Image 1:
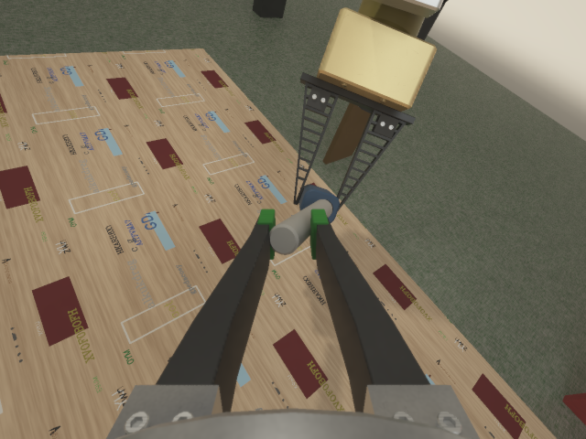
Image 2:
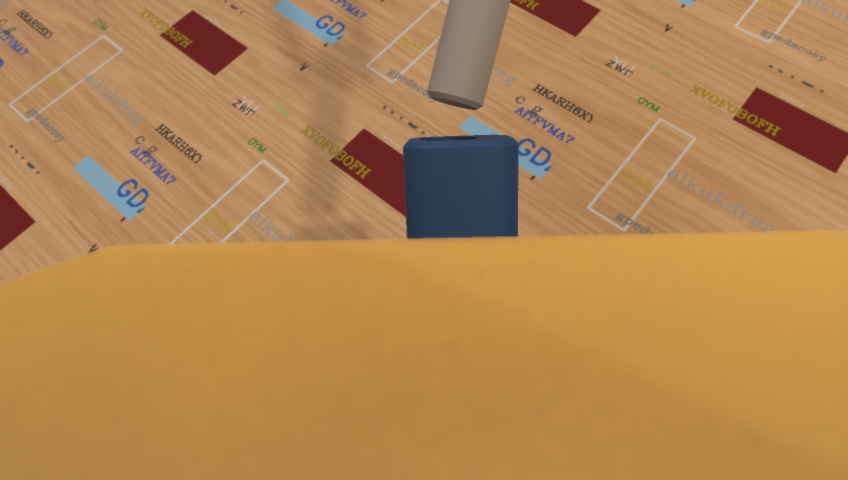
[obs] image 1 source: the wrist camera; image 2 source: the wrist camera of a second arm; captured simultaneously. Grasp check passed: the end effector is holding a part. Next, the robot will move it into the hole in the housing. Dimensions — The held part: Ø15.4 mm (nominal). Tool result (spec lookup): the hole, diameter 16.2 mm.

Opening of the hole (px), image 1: (323, 208)
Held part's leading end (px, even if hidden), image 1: (323, 208)
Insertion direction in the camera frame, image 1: [0.00, -0.19, 0.98]
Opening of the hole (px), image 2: (448, 138)
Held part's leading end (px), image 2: (453, 103)
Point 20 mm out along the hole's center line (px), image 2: (446, 62)
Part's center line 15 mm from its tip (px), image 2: (468, 47)
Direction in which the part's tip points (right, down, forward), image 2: [-0.25, 0.96, 0.15]
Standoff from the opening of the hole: 9.3 mm
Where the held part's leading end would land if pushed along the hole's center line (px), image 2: (454, 138)
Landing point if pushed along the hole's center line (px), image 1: (321, 206)
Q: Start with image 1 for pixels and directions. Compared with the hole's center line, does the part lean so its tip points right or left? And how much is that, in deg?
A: 17 deg right
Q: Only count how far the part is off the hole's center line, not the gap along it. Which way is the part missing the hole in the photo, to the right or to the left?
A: It's missing it to the left.
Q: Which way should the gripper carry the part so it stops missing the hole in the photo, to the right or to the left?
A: It should carry it to the right.
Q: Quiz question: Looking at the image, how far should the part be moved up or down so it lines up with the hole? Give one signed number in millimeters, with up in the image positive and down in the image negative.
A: -1.7 mm
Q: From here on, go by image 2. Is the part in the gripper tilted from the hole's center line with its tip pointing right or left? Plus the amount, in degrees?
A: 16 deg left
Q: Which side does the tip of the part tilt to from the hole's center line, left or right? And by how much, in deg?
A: 16 deg left
